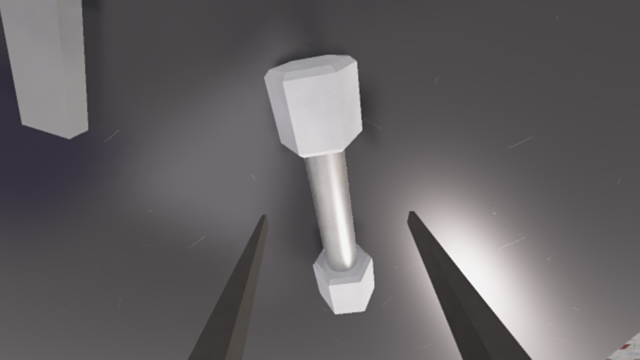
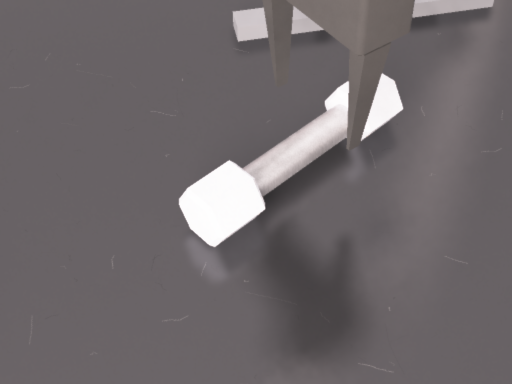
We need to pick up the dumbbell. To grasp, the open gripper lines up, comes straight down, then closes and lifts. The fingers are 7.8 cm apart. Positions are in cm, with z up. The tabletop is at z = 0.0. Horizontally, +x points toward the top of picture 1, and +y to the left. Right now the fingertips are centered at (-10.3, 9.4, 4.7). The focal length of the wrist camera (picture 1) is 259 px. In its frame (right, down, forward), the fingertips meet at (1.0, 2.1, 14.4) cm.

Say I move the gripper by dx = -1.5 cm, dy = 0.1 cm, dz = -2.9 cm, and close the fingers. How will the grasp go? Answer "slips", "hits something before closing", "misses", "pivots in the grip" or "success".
success
